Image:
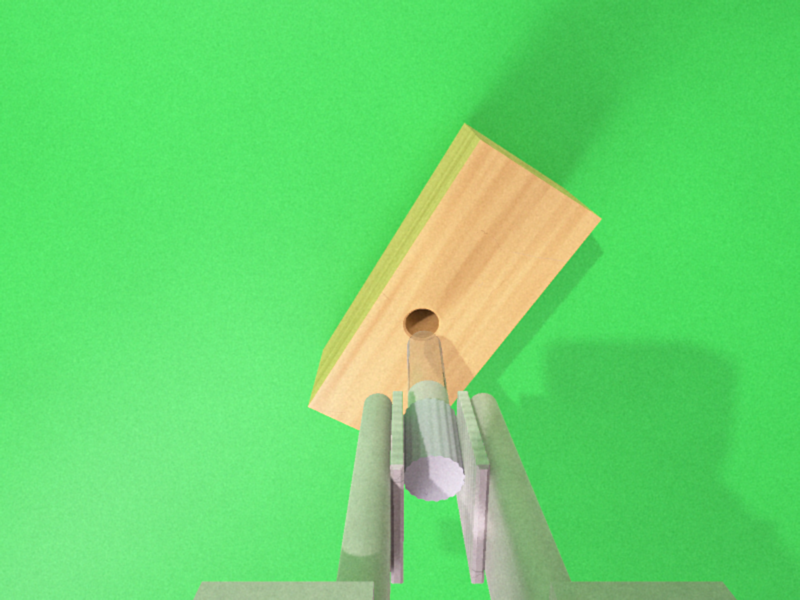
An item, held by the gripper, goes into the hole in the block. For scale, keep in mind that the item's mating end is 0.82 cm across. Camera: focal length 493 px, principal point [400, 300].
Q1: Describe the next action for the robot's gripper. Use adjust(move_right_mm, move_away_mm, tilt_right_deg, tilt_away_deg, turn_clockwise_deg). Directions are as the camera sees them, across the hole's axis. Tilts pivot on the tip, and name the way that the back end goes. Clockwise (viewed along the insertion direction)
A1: adjust(-0.1, -0.1, 0, 0, 0)
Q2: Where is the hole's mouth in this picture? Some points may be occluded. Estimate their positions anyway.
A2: [422, 324]
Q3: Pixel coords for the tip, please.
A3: [424, 344]
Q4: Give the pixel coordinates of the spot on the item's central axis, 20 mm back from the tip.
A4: [427, 395]
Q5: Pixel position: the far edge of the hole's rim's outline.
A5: [423, 339]
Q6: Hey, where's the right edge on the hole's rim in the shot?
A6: [439, 323]
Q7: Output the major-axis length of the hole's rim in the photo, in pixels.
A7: 34
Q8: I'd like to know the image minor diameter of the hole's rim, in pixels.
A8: 30
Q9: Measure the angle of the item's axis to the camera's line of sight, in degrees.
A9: 32
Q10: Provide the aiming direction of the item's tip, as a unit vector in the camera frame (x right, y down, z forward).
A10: [0.01, -0.44, 0.90]
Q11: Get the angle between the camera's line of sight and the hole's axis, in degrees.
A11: 29
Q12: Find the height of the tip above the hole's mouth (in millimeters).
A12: 9.5
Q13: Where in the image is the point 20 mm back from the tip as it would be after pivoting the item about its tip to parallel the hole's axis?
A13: [428, 395]
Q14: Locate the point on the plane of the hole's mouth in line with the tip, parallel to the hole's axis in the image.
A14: [422, 324]
